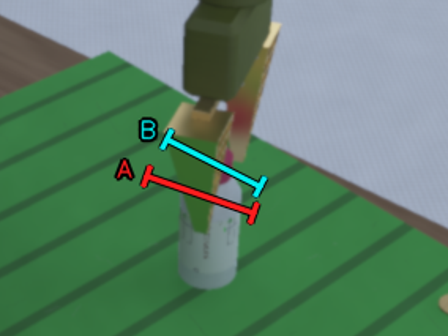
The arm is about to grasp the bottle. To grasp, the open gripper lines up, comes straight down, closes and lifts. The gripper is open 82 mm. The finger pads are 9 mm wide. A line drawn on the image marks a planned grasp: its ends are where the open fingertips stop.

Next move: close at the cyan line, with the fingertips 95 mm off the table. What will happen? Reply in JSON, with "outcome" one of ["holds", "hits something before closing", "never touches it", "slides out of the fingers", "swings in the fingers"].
{"outcome": "holds"}
